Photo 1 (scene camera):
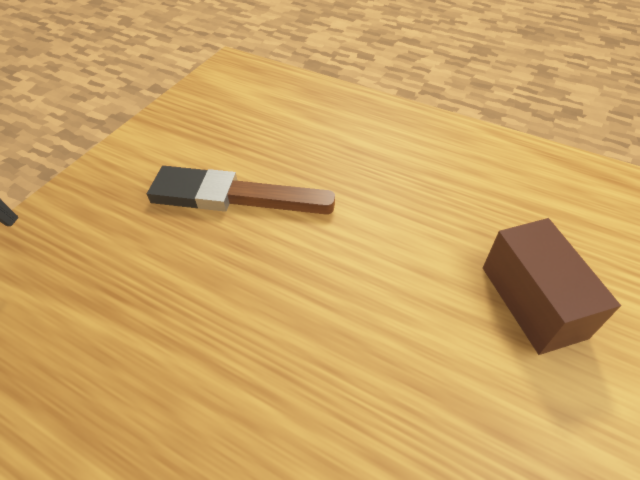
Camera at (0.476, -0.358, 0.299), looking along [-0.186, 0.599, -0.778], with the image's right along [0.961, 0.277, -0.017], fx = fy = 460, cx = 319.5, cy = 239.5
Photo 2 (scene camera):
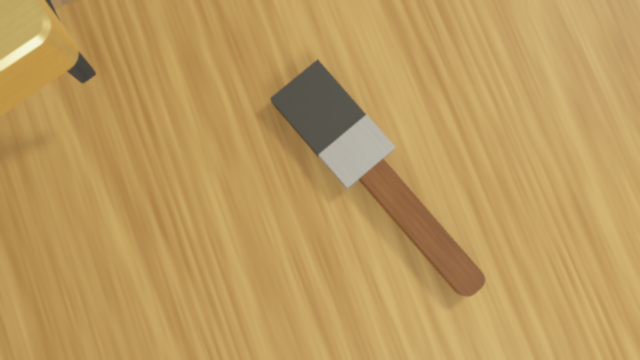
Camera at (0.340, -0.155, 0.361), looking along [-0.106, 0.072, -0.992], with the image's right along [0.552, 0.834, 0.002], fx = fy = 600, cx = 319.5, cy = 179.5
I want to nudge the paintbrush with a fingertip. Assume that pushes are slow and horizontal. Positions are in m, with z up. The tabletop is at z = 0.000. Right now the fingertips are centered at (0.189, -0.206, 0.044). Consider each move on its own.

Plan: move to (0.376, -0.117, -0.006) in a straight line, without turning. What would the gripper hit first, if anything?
The table

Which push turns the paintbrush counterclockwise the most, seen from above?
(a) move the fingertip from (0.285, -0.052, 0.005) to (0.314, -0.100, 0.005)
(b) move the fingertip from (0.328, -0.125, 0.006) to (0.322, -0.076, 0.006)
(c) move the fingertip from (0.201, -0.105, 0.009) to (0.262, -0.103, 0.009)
(b)

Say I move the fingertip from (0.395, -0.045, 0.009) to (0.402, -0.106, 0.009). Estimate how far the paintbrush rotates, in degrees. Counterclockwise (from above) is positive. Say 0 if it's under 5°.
-15

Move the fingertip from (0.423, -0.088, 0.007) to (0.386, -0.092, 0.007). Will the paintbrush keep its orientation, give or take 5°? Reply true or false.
true

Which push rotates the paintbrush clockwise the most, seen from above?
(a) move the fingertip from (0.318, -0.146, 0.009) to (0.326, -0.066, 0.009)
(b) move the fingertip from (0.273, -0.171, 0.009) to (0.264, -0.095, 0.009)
(b)
